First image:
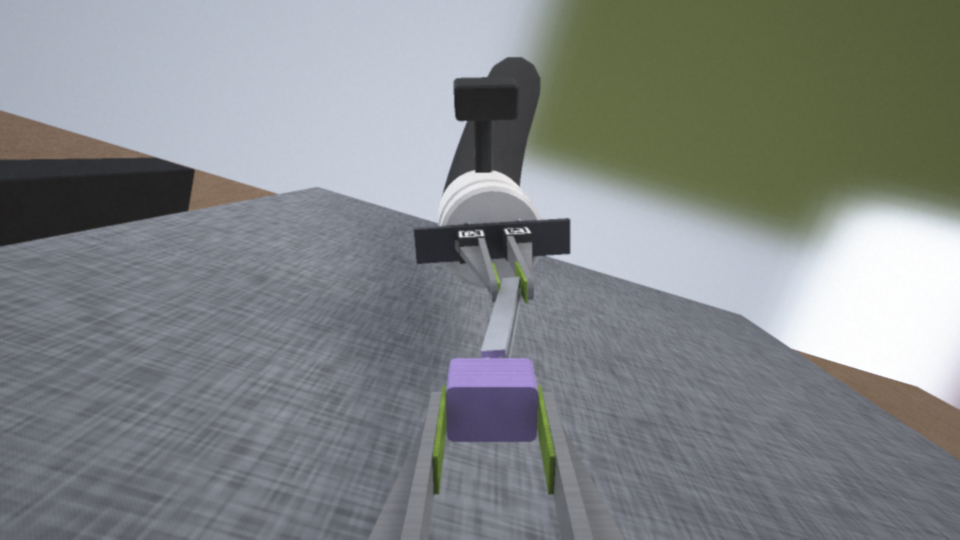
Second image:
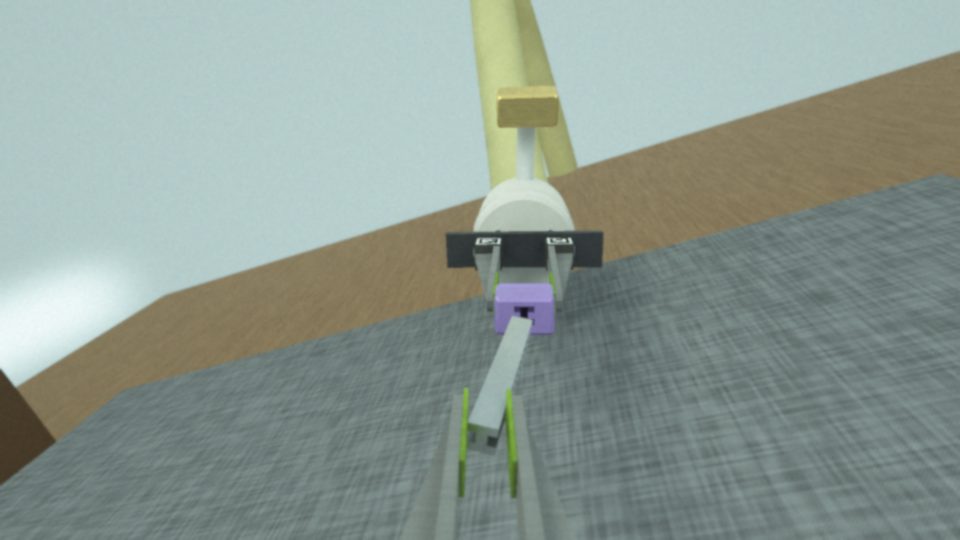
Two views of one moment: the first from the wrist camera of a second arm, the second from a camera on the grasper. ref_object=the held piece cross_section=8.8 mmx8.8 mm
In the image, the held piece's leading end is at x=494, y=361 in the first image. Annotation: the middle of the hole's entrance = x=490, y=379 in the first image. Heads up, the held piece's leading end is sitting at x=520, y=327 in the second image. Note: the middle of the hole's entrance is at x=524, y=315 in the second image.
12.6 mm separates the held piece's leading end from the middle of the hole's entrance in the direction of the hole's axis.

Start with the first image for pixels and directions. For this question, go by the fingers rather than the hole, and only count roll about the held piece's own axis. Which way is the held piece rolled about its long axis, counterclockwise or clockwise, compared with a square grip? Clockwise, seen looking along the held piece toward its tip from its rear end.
Clockwise
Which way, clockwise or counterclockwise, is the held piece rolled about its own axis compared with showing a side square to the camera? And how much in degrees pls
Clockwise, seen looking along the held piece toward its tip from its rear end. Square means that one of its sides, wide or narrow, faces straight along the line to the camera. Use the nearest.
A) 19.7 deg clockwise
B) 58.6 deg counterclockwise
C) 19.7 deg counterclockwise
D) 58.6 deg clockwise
A
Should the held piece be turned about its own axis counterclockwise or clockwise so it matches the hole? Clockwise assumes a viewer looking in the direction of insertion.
Counterclockwise
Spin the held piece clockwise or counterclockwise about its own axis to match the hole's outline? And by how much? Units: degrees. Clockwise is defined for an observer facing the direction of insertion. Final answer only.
8.3 deg counterclockwise
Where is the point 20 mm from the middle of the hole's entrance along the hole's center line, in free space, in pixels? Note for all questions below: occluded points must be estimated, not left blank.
x=490, y=351
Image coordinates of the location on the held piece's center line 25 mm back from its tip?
x=501, y=331
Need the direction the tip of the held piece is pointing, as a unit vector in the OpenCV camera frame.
[-0.13, 0.31, -0.94]
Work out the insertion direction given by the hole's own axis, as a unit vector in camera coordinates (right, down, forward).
[0.00, 0.31, -0.95]
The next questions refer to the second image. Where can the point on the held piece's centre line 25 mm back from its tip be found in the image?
x=511, y=353
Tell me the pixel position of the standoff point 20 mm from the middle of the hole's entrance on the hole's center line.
x=524, y=334
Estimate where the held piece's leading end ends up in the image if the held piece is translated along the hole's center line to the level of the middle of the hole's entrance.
x=520, y=316
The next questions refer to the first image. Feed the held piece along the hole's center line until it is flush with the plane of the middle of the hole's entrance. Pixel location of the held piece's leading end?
x=495, y=379
